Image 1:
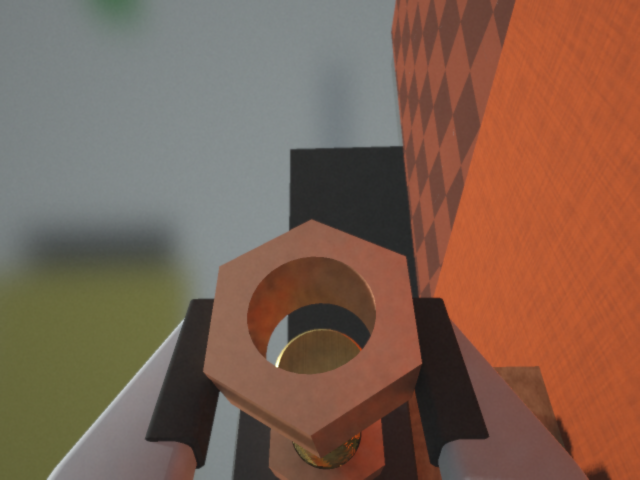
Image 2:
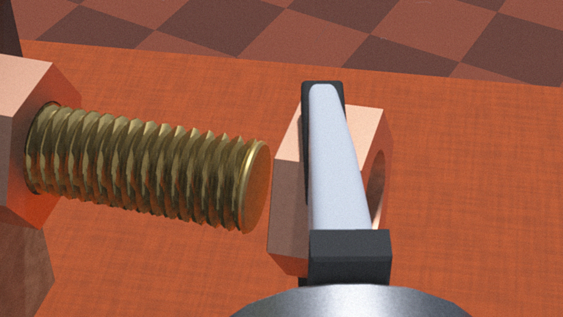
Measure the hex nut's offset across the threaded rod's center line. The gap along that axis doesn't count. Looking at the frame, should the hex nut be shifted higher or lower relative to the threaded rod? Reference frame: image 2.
Lower
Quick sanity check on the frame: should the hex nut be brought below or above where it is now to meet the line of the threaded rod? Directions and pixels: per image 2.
Below
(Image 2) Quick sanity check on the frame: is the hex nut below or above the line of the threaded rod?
Above
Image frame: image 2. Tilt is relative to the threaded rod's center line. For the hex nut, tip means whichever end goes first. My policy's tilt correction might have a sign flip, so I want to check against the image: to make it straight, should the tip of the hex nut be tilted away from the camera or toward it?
The tip should be tilted toward the camera.
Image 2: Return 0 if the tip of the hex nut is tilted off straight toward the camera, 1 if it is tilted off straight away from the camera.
1
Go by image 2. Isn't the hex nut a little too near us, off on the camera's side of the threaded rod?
No
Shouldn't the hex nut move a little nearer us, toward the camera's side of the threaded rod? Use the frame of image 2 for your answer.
Yes
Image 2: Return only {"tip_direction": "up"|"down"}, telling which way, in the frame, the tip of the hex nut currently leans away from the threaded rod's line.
{"tip_direction": "down"}
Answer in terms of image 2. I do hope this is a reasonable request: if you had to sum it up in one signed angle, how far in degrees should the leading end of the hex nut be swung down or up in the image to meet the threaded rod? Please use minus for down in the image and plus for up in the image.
+2.0°
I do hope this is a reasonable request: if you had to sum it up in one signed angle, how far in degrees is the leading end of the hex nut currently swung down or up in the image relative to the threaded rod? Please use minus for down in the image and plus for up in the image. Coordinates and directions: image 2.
-2.0°
